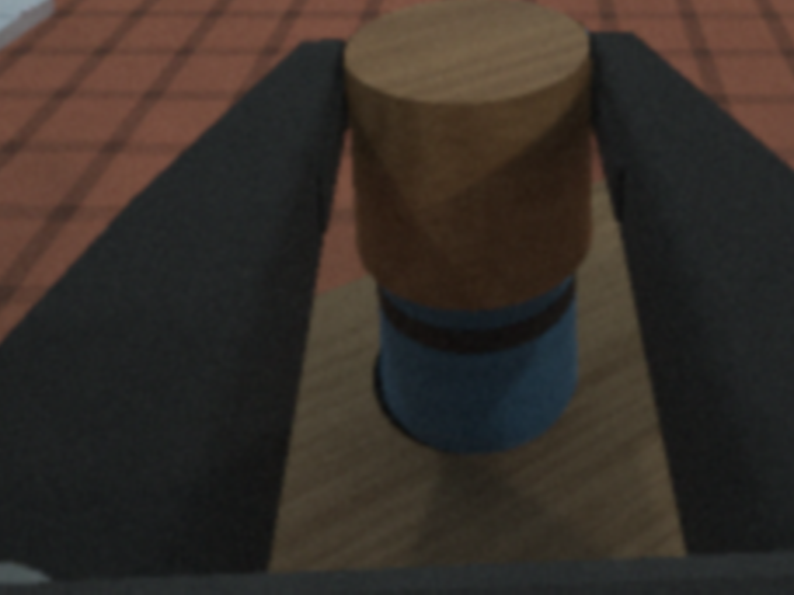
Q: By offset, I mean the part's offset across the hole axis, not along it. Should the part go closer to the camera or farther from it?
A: Farther
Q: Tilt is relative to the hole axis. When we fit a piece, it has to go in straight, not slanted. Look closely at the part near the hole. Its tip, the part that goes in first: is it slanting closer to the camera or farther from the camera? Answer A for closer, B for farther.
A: A
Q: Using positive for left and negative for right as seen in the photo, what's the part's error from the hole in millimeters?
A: -1.1 mm
